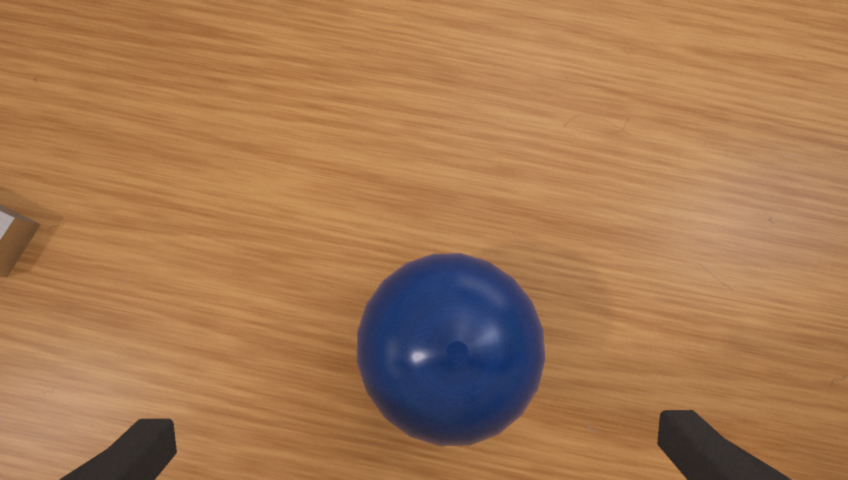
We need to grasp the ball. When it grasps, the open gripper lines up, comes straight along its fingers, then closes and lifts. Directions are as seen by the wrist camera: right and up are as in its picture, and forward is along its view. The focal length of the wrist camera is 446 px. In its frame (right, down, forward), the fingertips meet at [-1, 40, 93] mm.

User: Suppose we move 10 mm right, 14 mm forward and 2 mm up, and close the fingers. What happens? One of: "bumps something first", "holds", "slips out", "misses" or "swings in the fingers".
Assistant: slips out
